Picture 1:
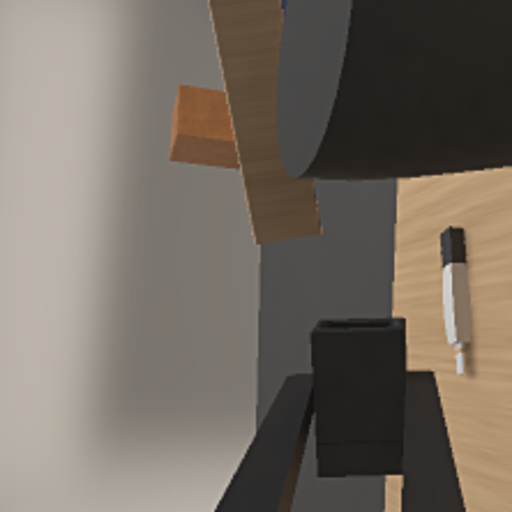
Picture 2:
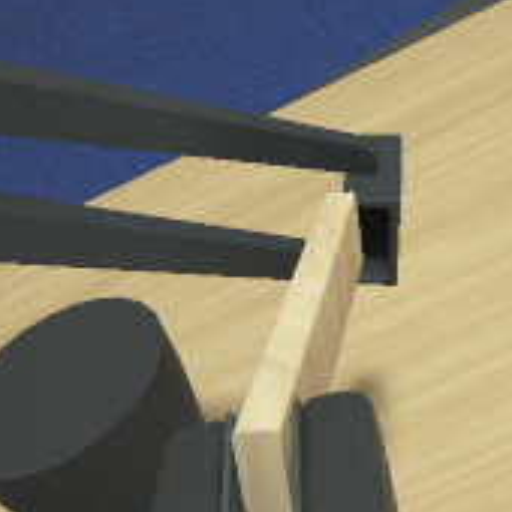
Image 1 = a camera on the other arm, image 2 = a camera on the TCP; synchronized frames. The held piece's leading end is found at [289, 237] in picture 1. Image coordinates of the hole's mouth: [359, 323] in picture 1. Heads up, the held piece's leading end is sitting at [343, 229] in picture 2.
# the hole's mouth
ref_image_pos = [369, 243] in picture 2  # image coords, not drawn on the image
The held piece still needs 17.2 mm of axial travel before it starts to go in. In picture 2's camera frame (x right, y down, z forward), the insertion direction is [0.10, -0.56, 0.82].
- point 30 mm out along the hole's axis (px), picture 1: [353, 165]
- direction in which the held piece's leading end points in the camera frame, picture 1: [0.14, 0.97, 0.19]
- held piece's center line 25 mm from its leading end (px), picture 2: [323, 293]
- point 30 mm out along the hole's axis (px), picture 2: [363, 336]
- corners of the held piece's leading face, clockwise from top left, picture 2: [323, 194], [355, 191], [363, 263], [332, 265]
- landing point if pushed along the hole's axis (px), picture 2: [348, 181]
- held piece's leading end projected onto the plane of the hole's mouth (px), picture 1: [293, 329]
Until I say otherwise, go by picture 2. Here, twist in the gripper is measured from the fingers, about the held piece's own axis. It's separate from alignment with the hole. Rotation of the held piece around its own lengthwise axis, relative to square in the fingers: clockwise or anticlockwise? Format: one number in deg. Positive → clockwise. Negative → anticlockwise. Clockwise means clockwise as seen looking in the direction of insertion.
9
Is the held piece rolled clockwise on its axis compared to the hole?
no
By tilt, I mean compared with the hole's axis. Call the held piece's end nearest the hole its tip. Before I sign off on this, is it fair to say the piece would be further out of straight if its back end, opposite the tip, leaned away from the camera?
No
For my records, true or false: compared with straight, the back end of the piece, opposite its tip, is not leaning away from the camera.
True
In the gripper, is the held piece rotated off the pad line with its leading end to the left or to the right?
right
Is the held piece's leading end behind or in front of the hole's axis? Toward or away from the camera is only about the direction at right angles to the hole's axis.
in front
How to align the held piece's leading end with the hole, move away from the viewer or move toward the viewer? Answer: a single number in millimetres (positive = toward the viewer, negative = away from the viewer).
-11.6
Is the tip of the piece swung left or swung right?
It's swung right.
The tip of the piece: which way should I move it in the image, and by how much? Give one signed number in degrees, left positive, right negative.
4°
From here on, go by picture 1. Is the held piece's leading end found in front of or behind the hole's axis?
in front
